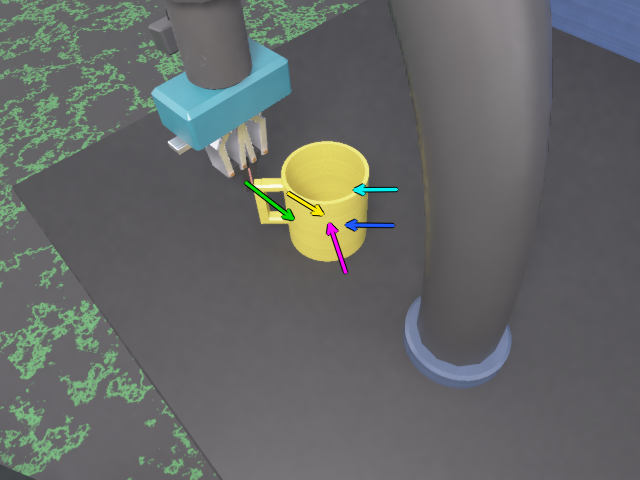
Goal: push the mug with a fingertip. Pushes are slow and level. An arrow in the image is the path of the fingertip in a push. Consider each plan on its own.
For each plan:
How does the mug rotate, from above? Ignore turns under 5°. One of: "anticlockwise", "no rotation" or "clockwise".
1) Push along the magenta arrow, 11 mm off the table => anticlockwise
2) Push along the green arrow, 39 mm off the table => anticlockwise
